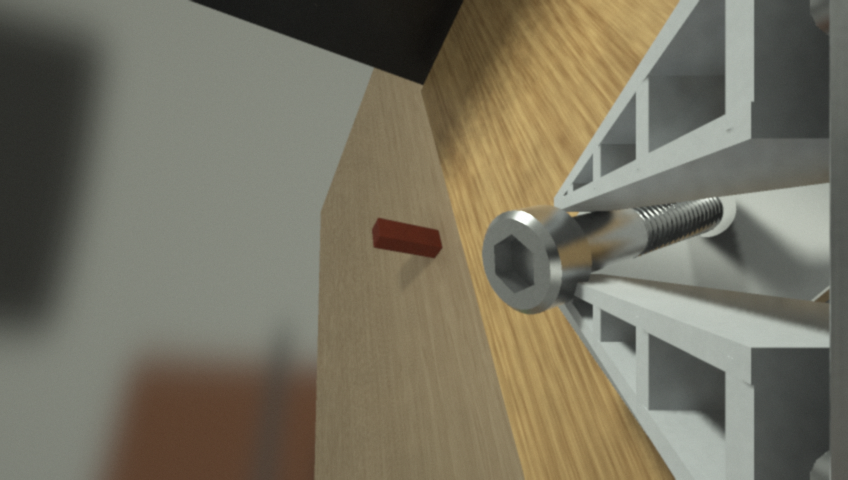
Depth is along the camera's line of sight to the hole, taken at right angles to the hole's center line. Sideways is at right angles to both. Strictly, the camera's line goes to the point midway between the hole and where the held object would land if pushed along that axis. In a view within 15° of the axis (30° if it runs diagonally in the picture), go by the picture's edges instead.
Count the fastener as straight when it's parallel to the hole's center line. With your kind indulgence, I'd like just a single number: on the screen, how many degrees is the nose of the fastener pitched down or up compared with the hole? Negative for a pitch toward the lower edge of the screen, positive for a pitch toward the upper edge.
+16°

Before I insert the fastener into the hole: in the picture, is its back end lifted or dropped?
Dropped

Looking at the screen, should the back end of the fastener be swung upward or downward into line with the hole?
upward

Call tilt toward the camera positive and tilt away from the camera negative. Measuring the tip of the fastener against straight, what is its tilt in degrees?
-15°

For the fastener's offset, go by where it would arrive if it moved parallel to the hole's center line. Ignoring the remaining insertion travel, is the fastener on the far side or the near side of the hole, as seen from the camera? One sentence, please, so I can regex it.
It is on the far side.

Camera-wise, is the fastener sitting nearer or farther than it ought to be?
farther
